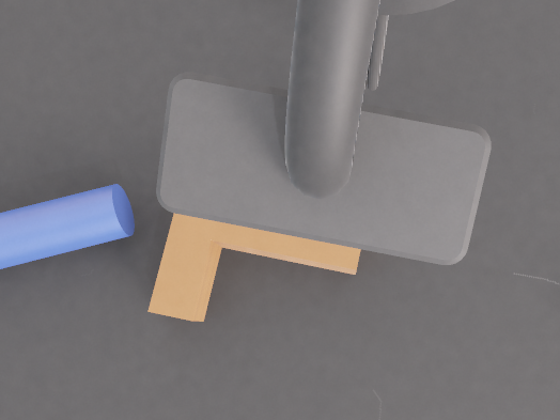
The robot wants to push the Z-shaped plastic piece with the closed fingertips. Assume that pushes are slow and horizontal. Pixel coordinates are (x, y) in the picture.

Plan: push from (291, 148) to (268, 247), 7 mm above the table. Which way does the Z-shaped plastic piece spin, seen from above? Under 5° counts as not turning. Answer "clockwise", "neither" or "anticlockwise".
neither
